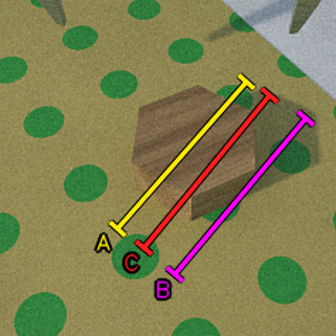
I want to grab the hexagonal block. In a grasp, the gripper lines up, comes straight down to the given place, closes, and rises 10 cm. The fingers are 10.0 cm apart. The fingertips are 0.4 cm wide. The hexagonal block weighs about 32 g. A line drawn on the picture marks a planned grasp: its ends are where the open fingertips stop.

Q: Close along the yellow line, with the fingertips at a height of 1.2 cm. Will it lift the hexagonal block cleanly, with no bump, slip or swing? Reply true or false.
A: true
